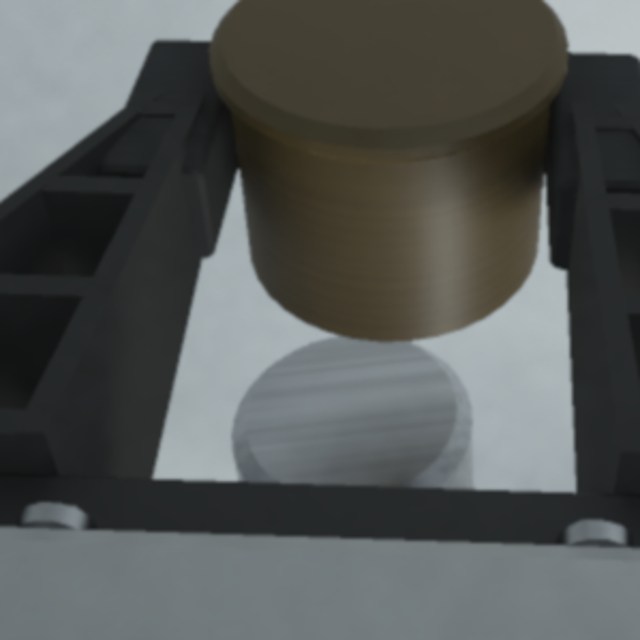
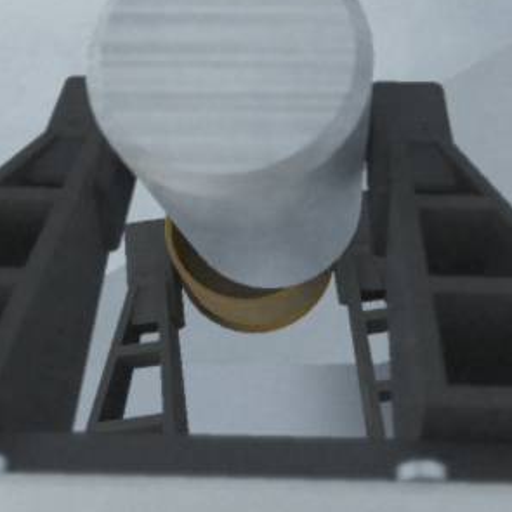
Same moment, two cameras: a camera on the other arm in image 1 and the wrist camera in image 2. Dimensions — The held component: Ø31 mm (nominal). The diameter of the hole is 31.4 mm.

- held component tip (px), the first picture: (351, 410)
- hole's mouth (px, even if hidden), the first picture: (395, 235)
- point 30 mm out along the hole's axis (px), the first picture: (399, 402)
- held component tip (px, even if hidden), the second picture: (272, 200)
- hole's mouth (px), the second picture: (247, 221)
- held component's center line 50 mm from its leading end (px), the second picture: (243, 102)
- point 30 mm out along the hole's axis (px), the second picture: (235, 175)
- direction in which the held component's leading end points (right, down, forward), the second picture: [0.04, 0.33, 0.94]
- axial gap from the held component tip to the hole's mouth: 26.5 mm
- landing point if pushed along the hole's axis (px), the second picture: (278, 237)
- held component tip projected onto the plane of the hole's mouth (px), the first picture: (342, 259)

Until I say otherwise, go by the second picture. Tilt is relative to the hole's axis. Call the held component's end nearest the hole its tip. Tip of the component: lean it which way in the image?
Left

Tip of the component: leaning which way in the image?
Right

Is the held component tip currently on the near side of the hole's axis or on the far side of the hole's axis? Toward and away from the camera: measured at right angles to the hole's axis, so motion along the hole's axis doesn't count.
near side

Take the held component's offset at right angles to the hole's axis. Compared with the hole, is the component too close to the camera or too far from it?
Too close

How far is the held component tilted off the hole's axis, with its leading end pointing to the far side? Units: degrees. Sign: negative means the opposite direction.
2

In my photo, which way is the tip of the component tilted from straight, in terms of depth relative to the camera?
Away from the camera
